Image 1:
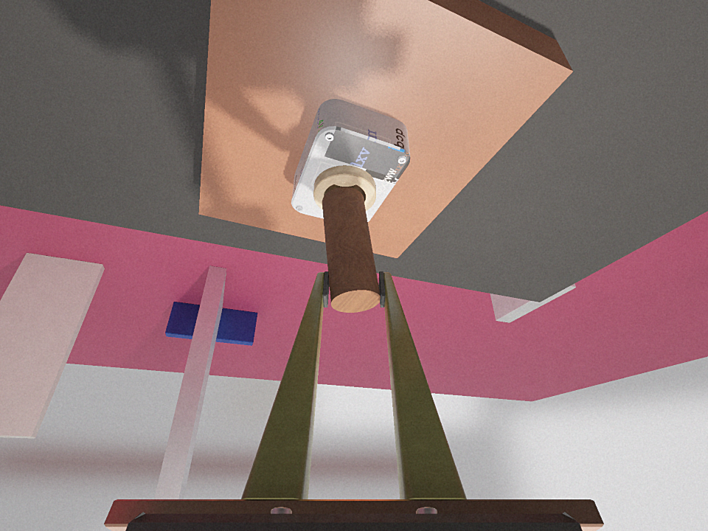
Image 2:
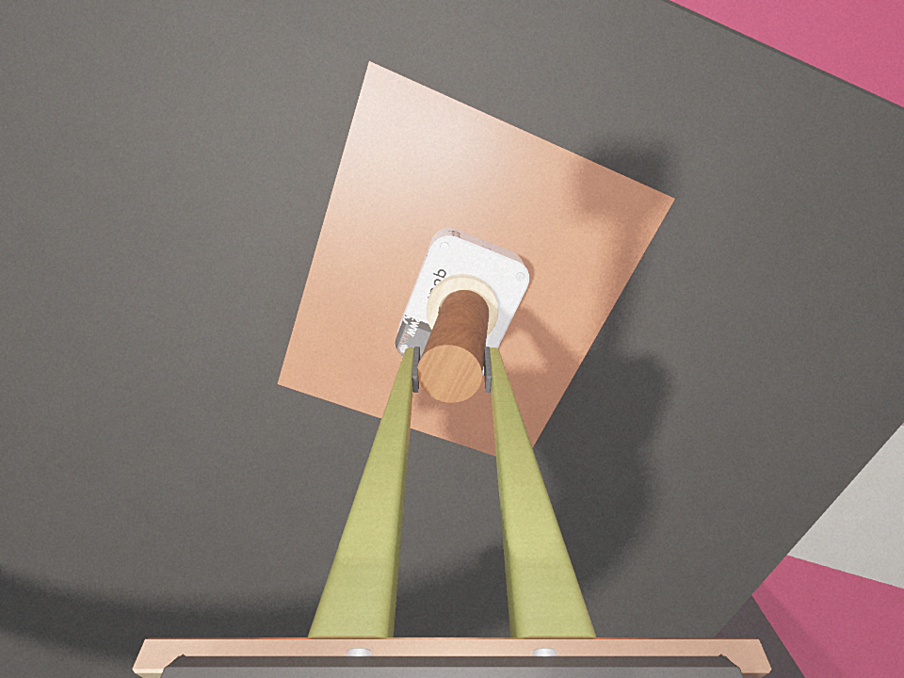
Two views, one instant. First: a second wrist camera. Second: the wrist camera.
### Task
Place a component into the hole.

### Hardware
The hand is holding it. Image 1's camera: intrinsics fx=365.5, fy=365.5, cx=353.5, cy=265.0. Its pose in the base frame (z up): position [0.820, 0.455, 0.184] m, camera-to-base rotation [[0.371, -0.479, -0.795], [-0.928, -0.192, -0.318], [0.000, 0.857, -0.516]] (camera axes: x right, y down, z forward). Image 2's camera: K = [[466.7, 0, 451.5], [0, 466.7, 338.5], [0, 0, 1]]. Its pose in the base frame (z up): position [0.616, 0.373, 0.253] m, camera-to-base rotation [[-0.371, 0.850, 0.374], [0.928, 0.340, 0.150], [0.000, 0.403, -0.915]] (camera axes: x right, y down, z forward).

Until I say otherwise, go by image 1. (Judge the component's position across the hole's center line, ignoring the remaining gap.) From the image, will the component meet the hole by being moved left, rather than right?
No
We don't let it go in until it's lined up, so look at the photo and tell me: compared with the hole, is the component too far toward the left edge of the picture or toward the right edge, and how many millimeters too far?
Toward the left edge, 0.9 mm
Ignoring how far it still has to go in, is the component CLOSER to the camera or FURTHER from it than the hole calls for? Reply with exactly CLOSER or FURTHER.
FURTHER
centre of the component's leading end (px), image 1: (342, 201)
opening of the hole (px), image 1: (344, 197)
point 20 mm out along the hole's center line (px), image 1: (344, 228)
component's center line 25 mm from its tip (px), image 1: (348, 240)
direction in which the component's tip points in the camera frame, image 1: [-0.11, -0.85, 0.52]
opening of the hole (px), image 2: (462, 312)
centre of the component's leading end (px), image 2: (464, 313)
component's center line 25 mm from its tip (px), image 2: (459, 335)
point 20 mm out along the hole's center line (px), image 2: (463, 329)
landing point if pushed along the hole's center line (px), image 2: (464, 311)
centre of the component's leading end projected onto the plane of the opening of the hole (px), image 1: (343, 198)
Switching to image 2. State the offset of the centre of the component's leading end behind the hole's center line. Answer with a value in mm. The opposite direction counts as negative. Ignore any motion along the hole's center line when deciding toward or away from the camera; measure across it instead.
-0.7
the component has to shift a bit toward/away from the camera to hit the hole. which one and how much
away, 0.7 mm
